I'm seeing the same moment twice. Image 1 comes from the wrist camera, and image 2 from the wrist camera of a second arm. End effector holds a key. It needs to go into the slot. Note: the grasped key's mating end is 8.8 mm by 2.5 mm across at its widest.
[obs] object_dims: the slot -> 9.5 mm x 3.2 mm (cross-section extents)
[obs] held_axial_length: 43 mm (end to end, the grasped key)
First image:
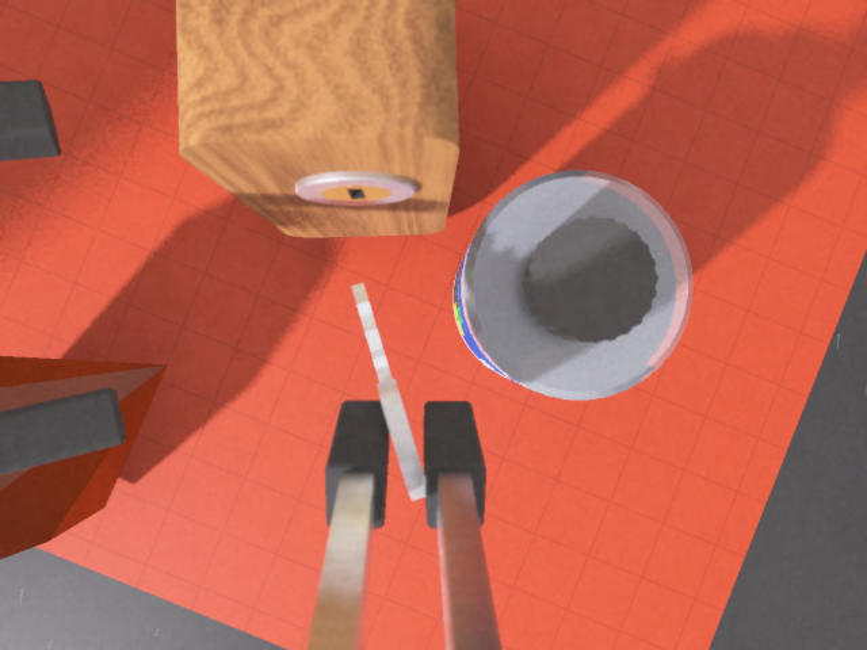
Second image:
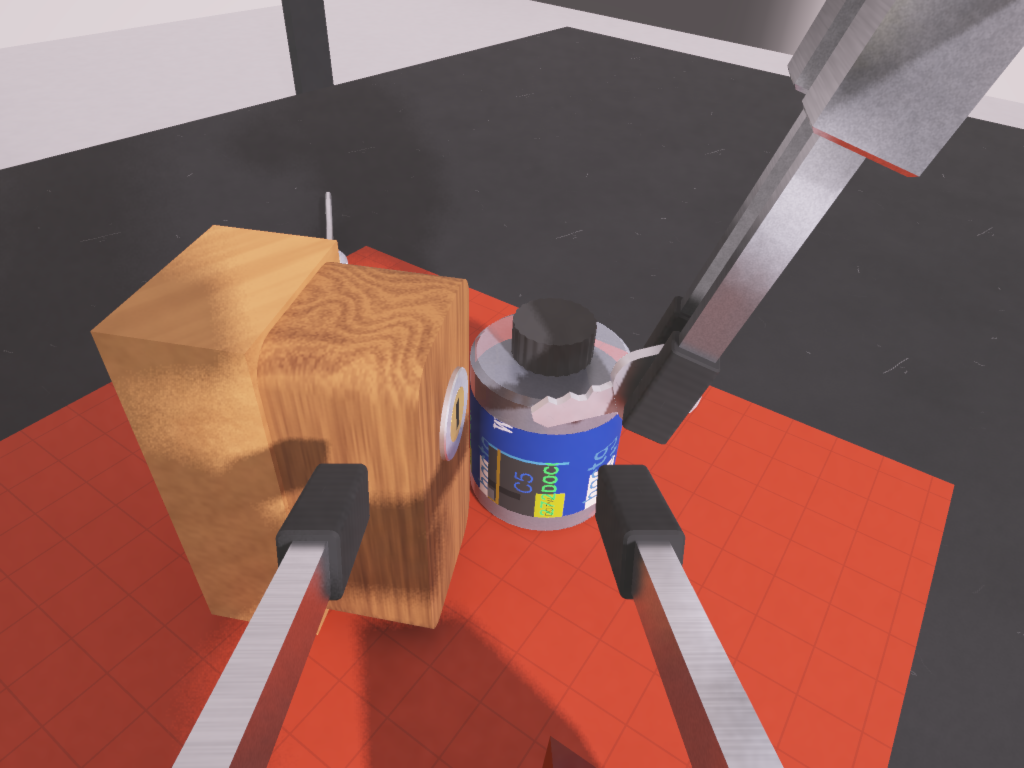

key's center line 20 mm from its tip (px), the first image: (385, 379)

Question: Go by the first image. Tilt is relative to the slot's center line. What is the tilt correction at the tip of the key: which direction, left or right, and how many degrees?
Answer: Right, 14°

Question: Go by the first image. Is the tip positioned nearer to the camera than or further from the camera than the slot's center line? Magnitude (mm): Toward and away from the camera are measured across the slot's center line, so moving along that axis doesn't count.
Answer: 3.8 mm nearer

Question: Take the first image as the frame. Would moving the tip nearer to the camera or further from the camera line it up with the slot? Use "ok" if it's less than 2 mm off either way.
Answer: further

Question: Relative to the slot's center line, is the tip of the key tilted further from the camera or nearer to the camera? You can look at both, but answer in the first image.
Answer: further
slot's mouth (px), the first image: (356, 193)
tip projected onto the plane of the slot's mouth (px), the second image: (457, 403)
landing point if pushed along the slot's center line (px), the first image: (355, 189)
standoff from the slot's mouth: 19.7 mm
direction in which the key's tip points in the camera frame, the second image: [-0.97, 0.23, 0.06]
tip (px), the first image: (358, 286)
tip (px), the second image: (532, 414)
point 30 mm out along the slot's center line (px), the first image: (360, 337)
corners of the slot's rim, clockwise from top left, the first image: (346, 188), (362, 188), (366, 198), (351, 198)
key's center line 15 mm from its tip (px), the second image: (589, 401)
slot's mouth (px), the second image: (457, 414)
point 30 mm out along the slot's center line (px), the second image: (570, 431)
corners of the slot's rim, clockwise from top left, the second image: (458, 396), (459, 423), (456, 431), (455, 404)

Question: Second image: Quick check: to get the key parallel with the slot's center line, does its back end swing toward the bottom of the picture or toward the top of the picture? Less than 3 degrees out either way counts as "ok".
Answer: down

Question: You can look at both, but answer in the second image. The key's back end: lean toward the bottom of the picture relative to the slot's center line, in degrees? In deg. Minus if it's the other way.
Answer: -21
